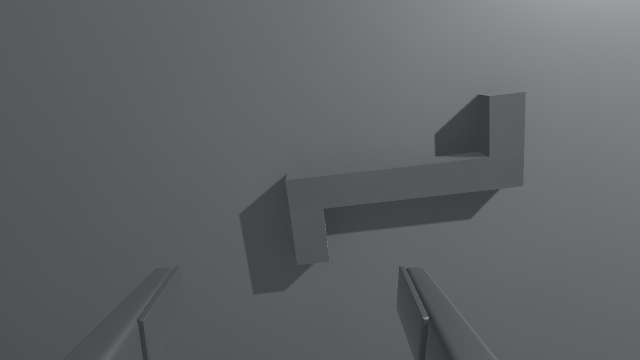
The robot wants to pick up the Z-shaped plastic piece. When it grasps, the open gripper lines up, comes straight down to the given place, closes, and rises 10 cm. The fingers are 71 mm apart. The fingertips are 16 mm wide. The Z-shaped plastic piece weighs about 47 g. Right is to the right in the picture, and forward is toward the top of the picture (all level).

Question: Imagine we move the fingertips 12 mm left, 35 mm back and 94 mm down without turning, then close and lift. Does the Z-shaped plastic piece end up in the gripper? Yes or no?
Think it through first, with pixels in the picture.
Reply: Open fingertips: [218, 256] and [339, 255]
Their height above the table: 7 mm
Way in: clear.
The fingers overlap it by 7 mm from their tips.
Width at the pads: 17 mm
Once gripped, the pads press on it head-on.
Weight: about 47 g
Center of mass: [402, 179], 67 mm horizontally from the middle of where it's gripped
The pads can hold that.
Answer: Yes

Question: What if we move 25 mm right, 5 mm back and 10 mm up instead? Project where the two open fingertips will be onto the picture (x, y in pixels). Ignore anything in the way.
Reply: [256, 317] and [482, 316]

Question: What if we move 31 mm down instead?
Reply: [207, 247] and [381, 247]

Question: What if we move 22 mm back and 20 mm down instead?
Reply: [204, 309] and [384, 309]

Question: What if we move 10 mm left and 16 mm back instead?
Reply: [158, 330] and [366, 329]

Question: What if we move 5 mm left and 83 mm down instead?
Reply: [222, 205] and [355, 205]

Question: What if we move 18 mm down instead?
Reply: [198, 261] and [387, 261]

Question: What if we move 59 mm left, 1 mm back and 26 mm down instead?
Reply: [53, 256] and [235, 256]
